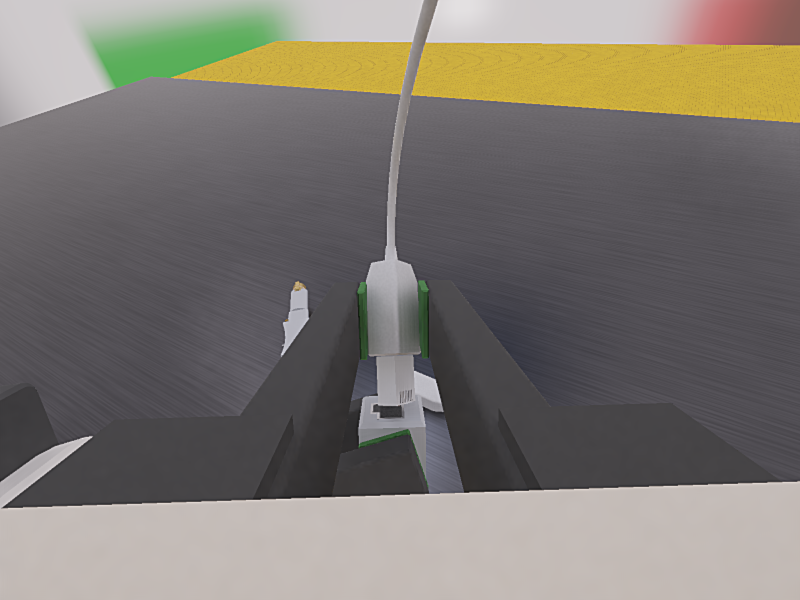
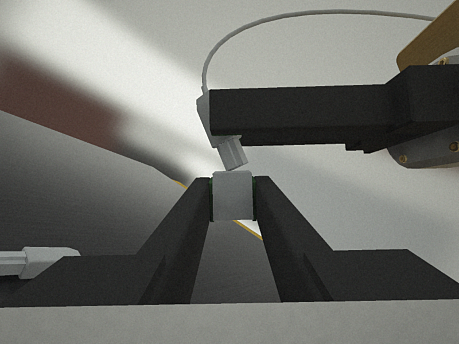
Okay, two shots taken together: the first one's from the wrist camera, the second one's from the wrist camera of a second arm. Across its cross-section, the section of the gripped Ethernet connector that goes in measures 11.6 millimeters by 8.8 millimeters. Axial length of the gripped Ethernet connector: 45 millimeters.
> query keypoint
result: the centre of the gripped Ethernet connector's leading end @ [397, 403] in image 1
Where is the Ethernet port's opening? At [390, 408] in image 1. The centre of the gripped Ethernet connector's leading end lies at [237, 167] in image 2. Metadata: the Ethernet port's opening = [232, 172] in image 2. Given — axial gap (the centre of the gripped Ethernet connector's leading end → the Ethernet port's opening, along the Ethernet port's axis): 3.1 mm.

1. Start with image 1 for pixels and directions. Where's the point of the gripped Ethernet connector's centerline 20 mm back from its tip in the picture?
[394, 339]
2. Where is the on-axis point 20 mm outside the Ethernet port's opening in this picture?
[389, 349]
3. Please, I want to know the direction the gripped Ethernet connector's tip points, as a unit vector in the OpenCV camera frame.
[0.04, 0.99, -0.13]
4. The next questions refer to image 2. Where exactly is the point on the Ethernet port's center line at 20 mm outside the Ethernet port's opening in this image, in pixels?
[231, 136]
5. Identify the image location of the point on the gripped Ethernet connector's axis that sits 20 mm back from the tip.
[223, 134]
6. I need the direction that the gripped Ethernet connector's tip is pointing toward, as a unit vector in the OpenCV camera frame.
[0.38, 0.92, -0.09]
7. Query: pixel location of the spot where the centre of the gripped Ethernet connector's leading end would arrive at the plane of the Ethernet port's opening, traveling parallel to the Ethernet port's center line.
[237, 172]
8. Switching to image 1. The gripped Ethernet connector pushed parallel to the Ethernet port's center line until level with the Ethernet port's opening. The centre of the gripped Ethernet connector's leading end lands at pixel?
[397, 412]
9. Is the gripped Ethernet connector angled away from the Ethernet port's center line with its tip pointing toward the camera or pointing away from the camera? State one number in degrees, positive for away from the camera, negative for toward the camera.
-21
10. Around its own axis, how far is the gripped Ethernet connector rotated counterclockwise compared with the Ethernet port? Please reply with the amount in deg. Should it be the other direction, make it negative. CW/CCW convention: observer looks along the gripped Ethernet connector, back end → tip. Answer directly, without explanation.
-31
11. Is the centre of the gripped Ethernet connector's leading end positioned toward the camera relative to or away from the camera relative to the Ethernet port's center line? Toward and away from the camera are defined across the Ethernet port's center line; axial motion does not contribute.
Toward
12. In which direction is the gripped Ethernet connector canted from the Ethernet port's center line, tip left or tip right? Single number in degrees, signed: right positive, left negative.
1
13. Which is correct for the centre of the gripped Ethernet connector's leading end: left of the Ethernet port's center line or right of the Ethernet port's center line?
Right
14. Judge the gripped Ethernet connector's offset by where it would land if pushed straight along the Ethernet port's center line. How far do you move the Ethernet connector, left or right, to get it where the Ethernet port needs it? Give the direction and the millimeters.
2 mm left
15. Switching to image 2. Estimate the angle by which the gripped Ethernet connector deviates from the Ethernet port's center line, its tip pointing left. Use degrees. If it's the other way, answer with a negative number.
-21
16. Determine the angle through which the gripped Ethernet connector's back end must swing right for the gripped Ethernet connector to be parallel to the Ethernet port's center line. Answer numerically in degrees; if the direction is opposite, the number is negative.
21
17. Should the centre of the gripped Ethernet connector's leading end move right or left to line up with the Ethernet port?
Left
